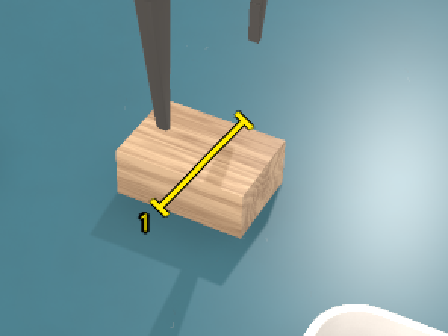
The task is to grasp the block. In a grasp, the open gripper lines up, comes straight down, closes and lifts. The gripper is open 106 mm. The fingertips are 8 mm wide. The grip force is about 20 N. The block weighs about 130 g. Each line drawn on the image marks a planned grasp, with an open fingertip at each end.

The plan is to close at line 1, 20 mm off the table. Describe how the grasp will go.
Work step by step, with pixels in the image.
Open fingertips: [159, 207] and [244, 120]
Way in: clear.
The fingers overlap it by 16 mm from their tips.
Width at the pads: 63 mm
Once gripped, the pads press on it head-on.
Weight: about 130 g
Center of mass: [200, 166], 1 mm horizontally from the middle of where it's gripped
The pads can hold that.
Answer: It's held firmly, and lifts cleanly.
